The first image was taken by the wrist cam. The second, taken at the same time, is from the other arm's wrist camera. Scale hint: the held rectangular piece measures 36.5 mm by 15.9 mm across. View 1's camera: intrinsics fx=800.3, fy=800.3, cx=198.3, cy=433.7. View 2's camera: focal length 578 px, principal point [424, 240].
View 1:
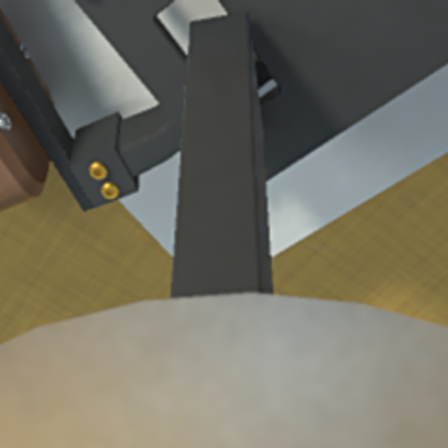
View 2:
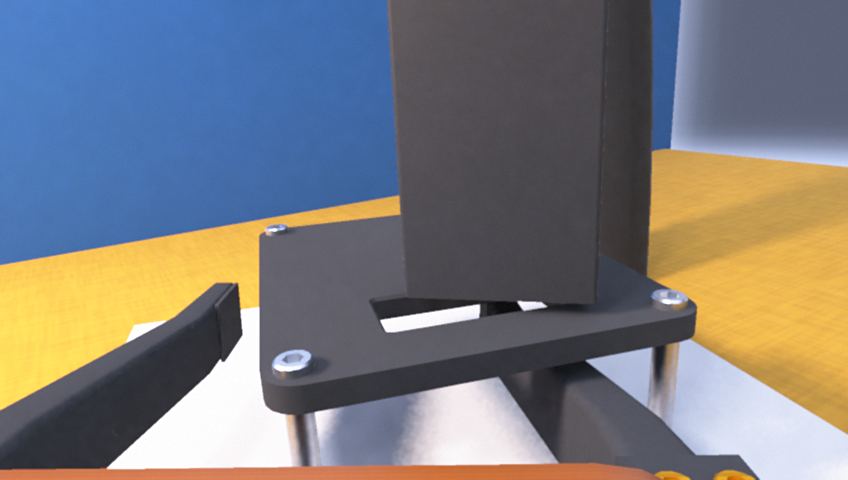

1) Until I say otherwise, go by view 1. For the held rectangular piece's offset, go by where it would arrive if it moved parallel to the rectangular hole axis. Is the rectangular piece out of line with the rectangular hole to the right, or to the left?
right
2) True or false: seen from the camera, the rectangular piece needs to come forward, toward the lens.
True
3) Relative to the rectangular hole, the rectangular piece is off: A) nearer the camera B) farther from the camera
B
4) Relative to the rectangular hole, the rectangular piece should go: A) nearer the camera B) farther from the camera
A
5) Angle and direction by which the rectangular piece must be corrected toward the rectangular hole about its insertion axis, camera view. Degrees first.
28° counterclockwise
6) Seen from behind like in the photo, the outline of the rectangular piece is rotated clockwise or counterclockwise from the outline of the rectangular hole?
clockwise
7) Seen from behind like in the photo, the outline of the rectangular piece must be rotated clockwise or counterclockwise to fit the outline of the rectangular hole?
counterclockwise
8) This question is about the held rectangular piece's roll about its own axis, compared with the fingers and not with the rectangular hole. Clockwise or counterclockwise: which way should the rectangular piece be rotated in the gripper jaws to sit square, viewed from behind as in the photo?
Clockwise
